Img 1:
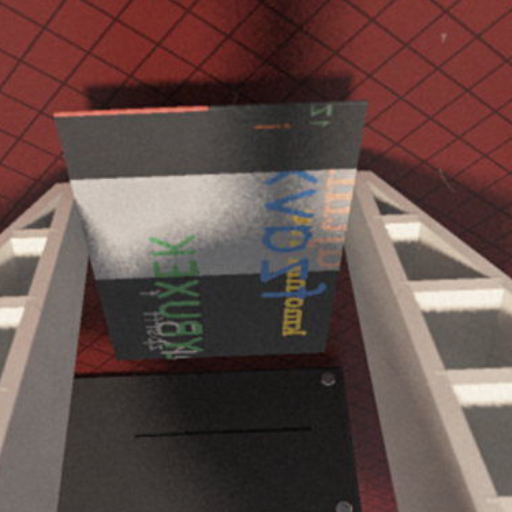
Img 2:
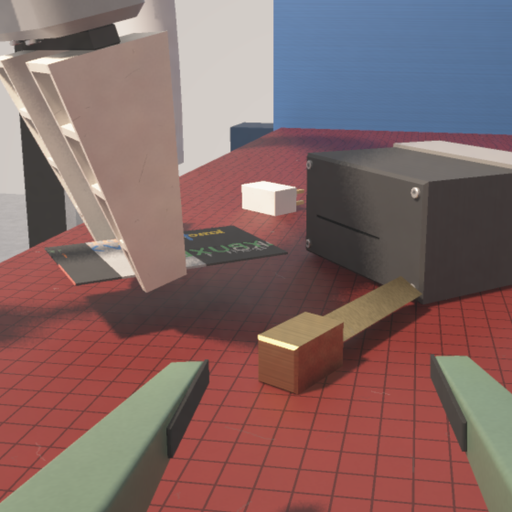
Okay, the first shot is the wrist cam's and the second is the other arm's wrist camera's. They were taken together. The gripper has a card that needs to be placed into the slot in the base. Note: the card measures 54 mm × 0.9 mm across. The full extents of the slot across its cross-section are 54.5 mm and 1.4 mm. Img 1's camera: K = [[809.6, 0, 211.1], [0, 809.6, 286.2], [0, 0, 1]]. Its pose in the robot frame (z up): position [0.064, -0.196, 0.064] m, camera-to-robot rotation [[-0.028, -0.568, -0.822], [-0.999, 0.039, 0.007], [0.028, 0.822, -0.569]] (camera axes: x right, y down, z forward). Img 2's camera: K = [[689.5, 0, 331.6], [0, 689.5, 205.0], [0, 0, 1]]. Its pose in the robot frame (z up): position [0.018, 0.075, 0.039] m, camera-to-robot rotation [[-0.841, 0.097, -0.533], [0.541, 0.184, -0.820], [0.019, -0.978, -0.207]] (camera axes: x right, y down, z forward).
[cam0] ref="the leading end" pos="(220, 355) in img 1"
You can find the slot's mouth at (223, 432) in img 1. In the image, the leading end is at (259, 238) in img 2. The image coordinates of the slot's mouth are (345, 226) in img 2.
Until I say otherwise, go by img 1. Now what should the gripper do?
It's lined up and straight, so slide it straight in.
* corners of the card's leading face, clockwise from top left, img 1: (121, 357), (318, 349), (319, 352), (121, 360)
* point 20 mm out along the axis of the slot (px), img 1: (222, 402)
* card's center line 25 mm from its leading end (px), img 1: (218, 302)
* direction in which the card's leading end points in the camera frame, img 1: [0.03, 0.57, 0.82]
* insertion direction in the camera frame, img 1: [0.03, 0.57, 0.82]
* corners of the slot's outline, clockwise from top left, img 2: (317, 214), (378, 237), (378, 240), (317, 217)
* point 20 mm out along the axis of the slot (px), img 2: (310, 231)
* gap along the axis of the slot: 47 mm
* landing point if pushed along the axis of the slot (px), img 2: (345, 226)
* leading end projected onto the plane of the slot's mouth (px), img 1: (223, 431)
